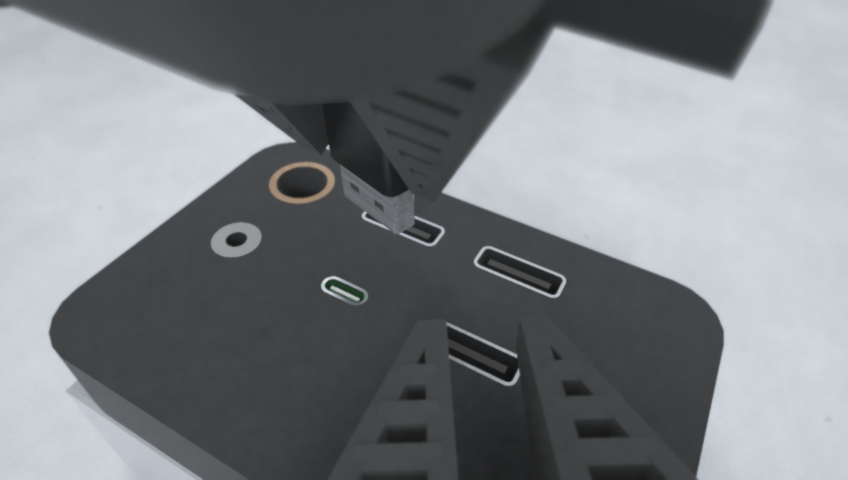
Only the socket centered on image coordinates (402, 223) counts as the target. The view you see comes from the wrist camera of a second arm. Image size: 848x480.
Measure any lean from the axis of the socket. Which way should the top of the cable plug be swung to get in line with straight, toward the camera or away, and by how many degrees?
Toward the camera, 2°
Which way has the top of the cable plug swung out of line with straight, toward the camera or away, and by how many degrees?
Away from the camera, 2°
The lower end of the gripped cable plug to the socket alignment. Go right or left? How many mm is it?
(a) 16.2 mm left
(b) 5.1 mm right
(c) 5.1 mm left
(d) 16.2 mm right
b
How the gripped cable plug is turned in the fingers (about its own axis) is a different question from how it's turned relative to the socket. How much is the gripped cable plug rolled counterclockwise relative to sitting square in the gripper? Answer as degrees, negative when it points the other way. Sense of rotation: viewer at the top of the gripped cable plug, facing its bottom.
-18
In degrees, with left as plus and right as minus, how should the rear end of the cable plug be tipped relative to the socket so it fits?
-2°
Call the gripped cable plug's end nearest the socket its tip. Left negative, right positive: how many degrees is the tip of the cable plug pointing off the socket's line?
2°
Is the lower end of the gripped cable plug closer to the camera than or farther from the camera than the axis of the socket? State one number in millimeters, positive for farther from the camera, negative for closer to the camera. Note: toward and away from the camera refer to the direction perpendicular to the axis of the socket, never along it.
-7.2
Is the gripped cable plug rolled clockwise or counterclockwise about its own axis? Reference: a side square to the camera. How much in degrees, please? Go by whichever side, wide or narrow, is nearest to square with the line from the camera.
counterclockwise, 36°
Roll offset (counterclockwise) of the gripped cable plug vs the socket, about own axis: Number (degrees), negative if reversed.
-18
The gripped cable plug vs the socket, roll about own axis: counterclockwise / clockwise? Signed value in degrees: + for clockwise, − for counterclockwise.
18
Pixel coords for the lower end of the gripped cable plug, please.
(378, 209)
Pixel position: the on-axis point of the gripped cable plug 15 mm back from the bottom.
(372, 146)
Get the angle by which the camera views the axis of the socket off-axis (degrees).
47°
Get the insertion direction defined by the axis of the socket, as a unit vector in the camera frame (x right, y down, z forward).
[-0.03, 0.71, 0.71]
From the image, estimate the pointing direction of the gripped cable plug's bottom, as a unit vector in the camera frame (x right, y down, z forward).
[0.01, 0.72, 0.69]
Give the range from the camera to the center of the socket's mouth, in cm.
12.6 cm
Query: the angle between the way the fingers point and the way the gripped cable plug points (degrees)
24°
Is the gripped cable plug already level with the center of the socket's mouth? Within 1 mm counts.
no
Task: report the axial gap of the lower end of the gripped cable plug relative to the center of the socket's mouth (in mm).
10.8 mm
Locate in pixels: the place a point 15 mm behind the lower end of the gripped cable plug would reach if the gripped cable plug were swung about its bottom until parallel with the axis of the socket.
(376, 147)
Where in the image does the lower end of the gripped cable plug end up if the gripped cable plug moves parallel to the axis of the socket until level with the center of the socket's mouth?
(380, 246)
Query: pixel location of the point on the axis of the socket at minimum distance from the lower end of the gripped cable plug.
(402, 185)
